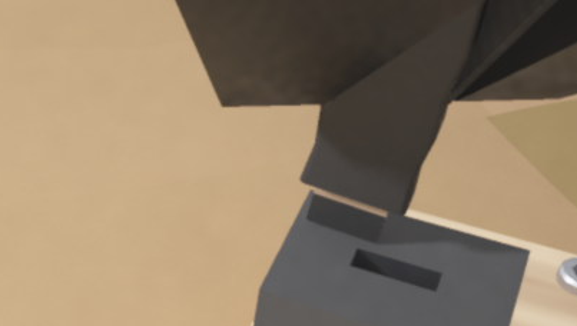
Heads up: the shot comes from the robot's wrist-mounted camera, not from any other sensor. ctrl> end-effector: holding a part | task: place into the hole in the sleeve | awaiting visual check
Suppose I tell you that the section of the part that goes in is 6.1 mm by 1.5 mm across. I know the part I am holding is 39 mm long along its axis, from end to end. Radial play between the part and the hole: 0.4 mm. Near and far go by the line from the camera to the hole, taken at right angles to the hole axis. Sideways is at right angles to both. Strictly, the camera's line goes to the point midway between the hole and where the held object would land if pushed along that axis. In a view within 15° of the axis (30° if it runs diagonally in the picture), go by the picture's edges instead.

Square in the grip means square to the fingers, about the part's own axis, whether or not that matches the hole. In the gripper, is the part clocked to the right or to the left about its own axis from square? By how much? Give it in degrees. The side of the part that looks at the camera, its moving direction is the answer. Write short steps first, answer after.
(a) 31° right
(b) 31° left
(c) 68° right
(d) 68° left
Across its tip, its midline runs from (308,214) to (377,238)
Square in the fingers, that would run from (307,227) to (377,225)
So it's rolled about 31° to the left
=> b
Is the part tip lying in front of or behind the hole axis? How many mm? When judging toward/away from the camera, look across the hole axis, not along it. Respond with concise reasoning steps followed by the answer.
Tip at (342,226), hole at (395,269)
Gap along the axis ≈ 0.4 mm
Pushed straight in, it lands at (341,229)
Its miss has a component of 26.9 px away from the viewer
Scale that way ≈ 7.94 px/mm
Offset = 26.9 / 7.94 = 3.4 mm
=> 3.4 mm behind
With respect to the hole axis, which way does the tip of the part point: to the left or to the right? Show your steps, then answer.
Tip at (342,226)
10 mm back along its center line: (373,137)
If it were straight, that would be at (364,134)
The difference has a component of 9.5 px to the right
At about 13.27 px/mm, that's 9.5 / 13.27 = 0.7 mm
Its top leans asin(0.7 / 10) = 4° that way, so its tip points to the left
=> left
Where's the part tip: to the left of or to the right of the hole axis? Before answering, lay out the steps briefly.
Tip at (342,226), hole at (395,269)
Gap along the axis ≈ 0.4 mm
Pushed straight in, it lands at (341,229)
Its miss has a component of 62.3 px to the left
Scale that way ≈ 12.52 px/mm
Offset = 62.3 / 12.52 = 5.0 mm
=> left
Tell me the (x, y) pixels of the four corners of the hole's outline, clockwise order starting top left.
(357,248), (442,273), (436,291), (349,265)
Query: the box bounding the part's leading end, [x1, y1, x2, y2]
[305, 209, 380, 243]
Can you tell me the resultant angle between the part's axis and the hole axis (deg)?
4
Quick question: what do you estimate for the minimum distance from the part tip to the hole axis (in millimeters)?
6.0
